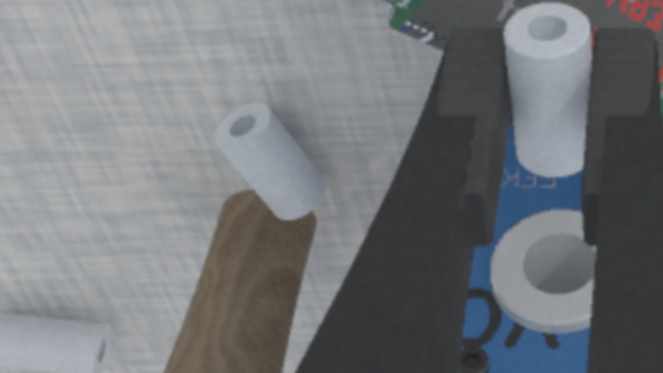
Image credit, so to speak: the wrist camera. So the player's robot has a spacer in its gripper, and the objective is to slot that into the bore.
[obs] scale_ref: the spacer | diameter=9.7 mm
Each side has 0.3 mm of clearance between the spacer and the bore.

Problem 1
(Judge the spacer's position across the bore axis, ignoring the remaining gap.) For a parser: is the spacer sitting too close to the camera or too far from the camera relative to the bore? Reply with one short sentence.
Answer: It is too close to the camera.
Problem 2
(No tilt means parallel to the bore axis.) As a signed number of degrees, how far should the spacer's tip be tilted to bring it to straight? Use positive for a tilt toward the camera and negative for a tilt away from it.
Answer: -5°
